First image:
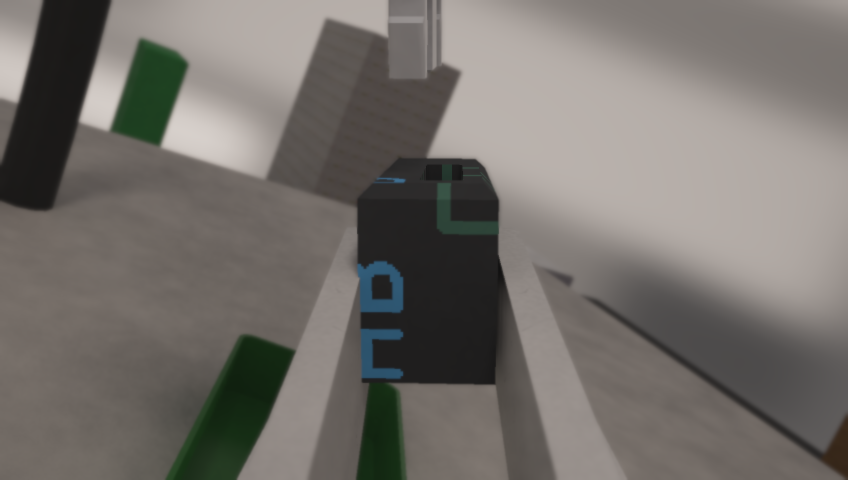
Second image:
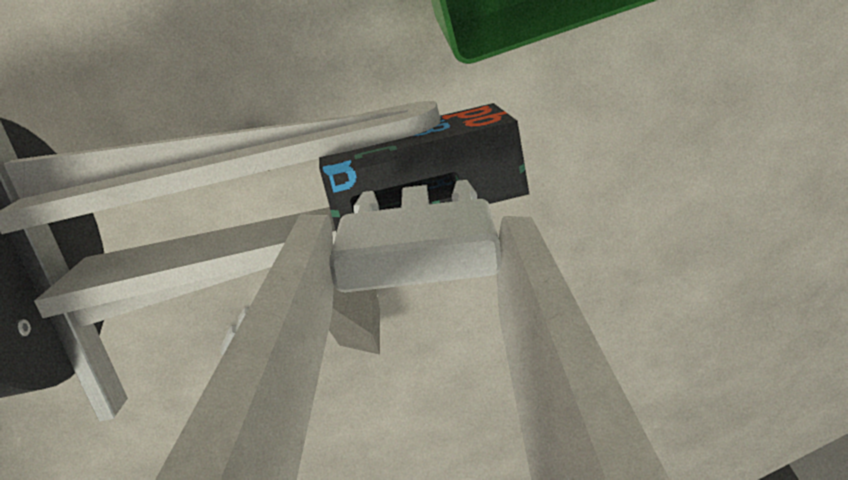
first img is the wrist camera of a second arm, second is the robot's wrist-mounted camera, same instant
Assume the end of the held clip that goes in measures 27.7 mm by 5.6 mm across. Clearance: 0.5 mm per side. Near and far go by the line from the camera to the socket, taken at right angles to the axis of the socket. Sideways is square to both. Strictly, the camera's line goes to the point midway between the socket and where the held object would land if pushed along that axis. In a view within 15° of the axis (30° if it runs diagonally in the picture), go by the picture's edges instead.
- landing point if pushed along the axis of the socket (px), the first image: (417, 170)
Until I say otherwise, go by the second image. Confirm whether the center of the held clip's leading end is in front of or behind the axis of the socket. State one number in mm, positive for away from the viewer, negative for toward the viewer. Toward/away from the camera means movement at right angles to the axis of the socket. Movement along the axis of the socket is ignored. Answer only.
-4.1
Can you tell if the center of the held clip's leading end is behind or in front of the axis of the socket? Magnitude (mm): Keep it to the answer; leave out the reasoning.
in front, 4.1 mm
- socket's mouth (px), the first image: (443, 171)
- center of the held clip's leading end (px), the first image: (417, 71)
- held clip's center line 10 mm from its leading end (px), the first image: (417, 8)
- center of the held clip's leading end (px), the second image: (416, 197)
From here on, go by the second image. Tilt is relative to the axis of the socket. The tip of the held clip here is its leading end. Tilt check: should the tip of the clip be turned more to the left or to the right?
left
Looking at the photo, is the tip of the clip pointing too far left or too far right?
It's pointing too far right.
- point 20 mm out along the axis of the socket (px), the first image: (444, 49)
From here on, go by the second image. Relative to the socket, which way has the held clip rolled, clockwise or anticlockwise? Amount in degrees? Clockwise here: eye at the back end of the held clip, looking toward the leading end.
clockwise, 5°
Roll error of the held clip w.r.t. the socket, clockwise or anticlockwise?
clockwise
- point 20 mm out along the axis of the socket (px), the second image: (416, 220)
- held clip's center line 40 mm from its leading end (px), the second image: (415, 265)
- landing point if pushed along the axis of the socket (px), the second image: (408, 178)
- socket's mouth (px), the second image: (406, 195)
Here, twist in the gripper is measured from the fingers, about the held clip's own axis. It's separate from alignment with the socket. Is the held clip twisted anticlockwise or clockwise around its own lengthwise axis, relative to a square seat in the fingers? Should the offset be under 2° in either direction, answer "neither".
anticlockwise
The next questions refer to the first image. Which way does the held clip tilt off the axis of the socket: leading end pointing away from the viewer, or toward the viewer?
away
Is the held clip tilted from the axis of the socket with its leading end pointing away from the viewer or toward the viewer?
away
